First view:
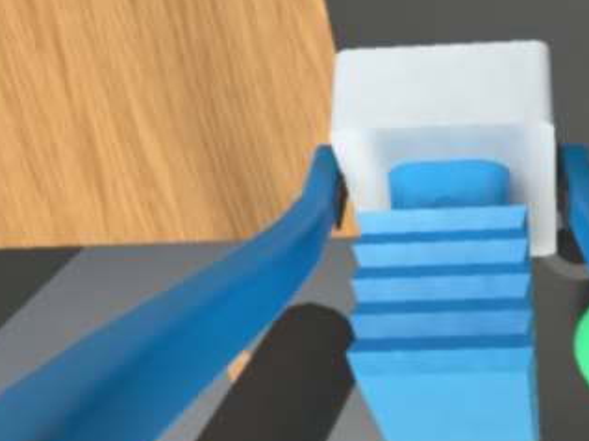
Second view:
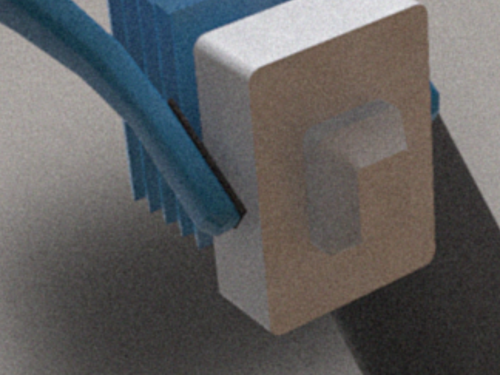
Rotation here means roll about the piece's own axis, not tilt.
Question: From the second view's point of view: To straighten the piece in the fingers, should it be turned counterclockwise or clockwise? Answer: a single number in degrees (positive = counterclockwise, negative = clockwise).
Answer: 5
